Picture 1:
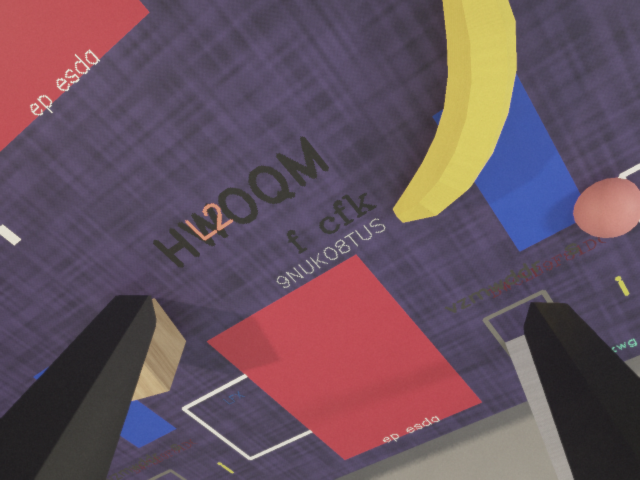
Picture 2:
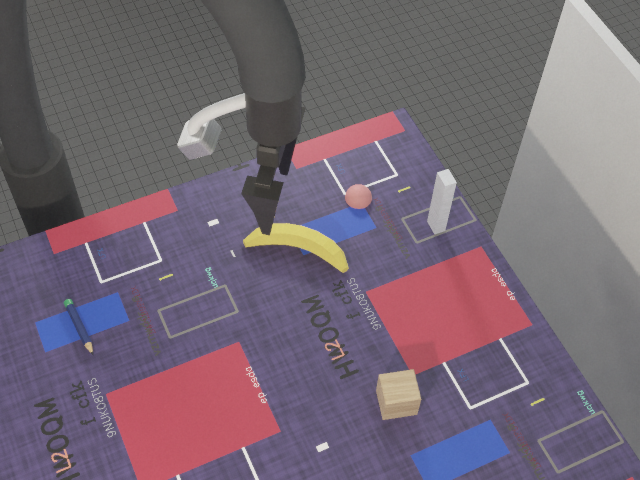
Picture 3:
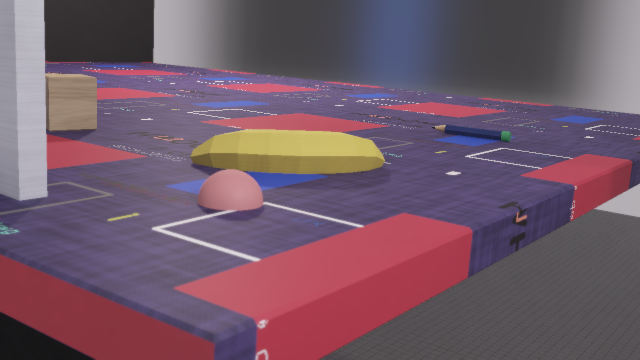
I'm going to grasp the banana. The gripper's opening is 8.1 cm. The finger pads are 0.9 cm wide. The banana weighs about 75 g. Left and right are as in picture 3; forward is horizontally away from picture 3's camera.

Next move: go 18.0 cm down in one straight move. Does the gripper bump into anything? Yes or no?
No
